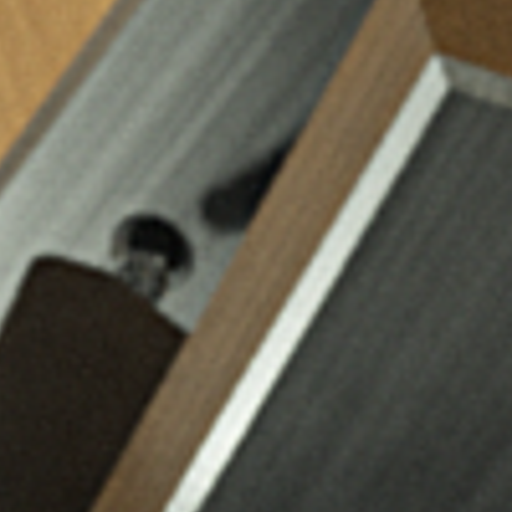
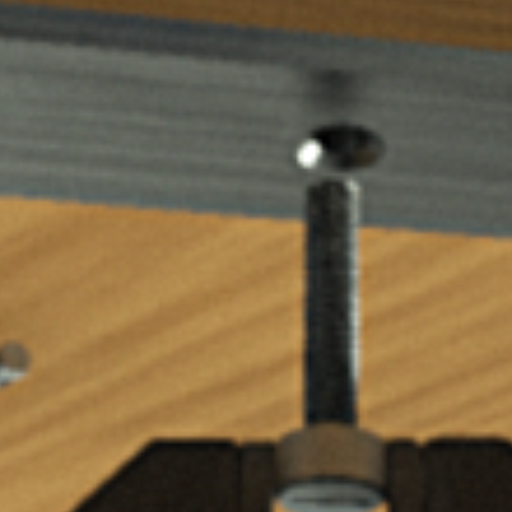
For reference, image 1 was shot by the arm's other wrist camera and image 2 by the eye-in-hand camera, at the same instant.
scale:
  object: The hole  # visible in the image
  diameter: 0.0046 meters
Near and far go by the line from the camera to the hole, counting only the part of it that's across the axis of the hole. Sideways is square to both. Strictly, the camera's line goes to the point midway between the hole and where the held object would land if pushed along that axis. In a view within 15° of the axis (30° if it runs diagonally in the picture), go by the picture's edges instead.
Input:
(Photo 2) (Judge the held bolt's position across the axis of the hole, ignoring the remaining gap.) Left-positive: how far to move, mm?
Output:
-1 mm
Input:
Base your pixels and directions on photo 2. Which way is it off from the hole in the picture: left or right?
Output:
Left
